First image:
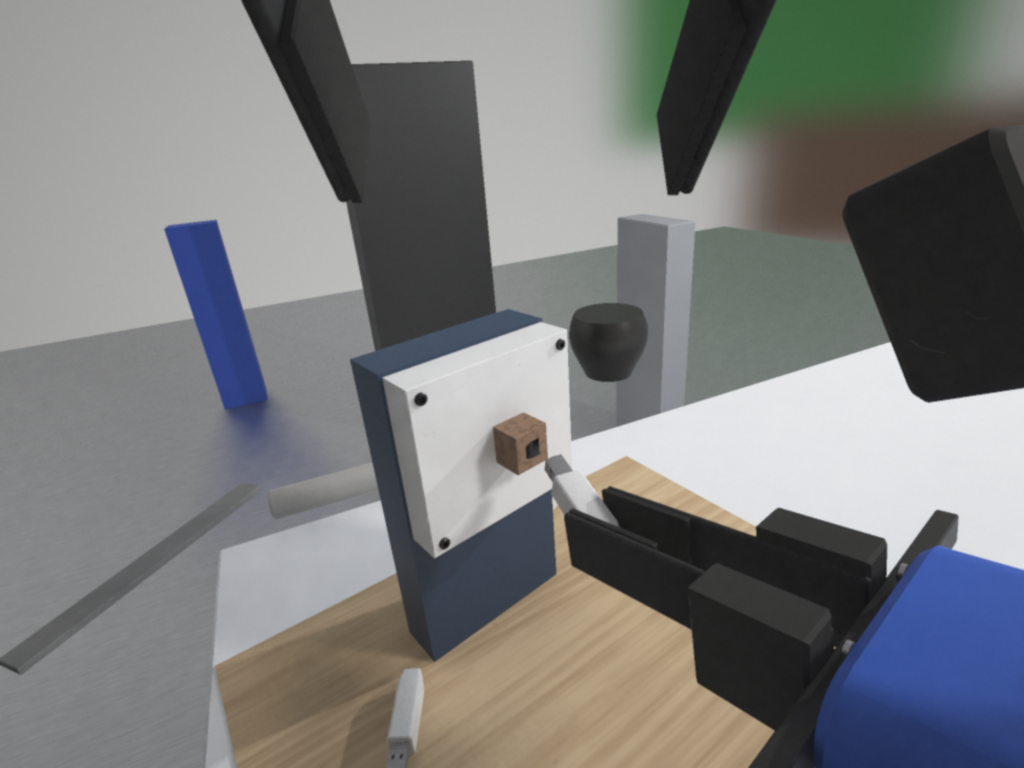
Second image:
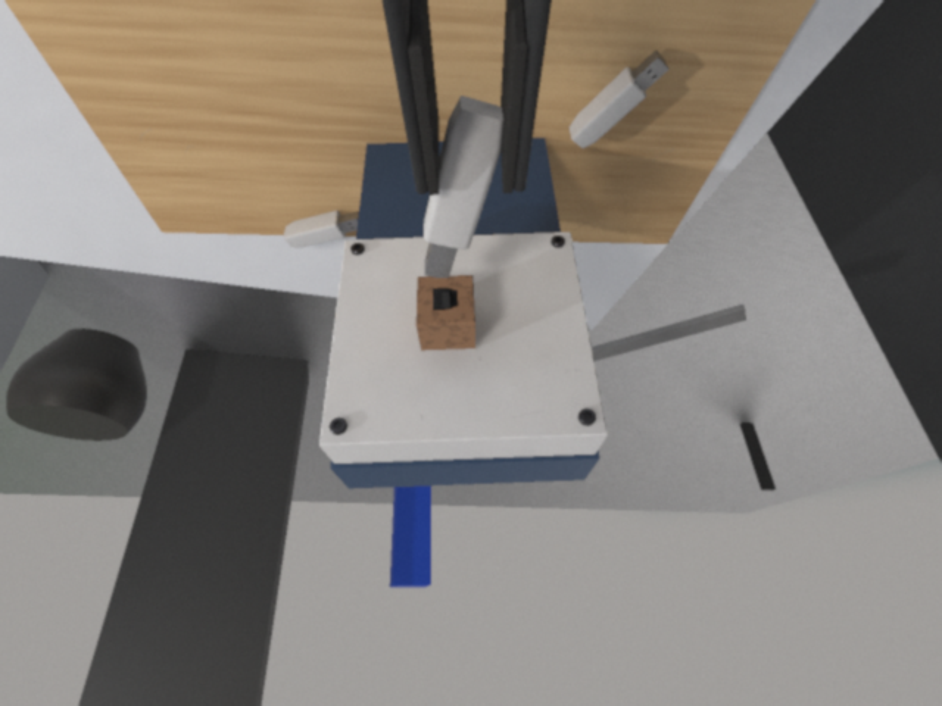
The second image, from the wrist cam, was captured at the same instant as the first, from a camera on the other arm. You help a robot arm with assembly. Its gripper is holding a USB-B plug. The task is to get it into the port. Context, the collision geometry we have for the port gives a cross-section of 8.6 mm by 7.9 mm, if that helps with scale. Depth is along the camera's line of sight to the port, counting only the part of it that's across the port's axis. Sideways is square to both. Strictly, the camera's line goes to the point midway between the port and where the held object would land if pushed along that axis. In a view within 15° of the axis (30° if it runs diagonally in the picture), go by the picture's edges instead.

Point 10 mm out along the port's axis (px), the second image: [443, 278]
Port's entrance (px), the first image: [532, 449]
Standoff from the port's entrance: 10 mm
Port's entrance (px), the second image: [445, 298]
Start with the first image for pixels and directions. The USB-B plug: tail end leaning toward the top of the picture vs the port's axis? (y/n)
No
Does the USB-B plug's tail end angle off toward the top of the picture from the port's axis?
No
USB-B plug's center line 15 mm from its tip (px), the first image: [568, 487]
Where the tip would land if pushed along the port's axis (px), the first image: [536, 453]
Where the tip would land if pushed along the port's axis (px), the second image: [439, 290]
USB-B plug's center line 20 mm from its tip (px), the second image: [453, 210]
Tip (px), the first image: [552, 462]
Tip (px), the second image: [436, 269]
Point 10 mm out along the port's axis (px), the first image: [548, 458]
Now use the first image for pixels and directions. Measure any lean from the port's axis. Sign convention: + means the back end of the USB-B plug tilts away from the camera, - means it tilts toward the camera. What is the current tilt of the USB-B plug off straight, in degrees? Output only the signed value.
-3
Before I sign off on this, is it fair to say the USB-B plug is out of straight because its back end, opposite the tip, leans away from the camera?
No
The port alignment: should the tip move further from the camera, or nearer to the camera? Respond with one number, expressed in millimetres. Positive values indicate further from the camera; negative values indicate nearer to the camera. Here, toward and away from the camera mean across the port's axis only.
-4
